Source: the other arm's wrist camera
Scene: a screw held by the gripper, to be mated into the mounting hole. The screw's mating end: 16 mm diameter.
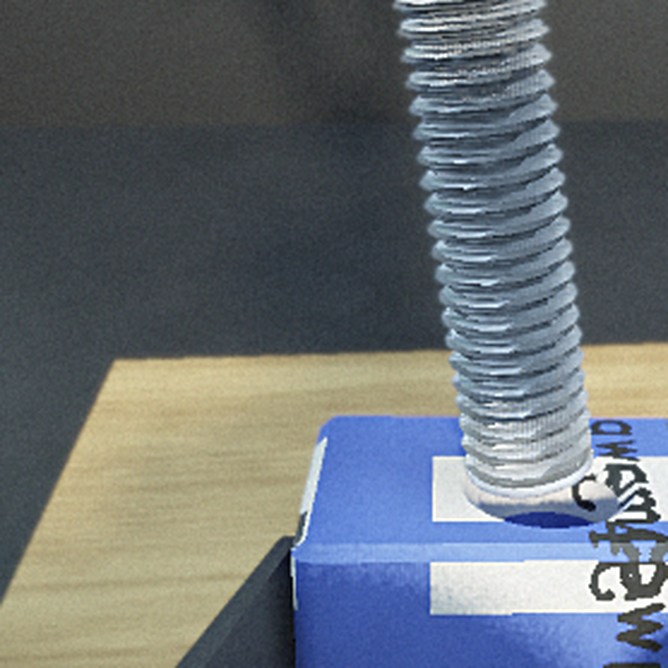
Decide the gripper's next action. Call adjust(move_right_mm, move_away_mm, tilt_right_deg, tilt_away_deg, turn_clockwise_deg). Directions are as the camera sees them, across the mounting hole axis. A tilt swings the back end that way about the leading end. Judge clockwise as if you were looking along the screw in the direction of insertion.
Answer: adjust(2.3, -0.4, 9, 2, 0)
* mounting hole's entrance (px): (549, 486)
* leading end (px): (531, 468)
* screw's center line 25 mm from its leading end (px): (505, 277)
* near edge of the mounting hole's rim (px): (548, 520)
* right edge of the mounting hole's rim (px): (619, 489)
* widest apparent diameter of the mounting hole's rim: 141 px
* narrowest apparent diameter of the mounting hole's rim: 64 px
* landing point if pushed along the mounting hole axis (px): (530, 484)
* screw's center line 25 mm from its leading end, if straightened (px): (539, 273)
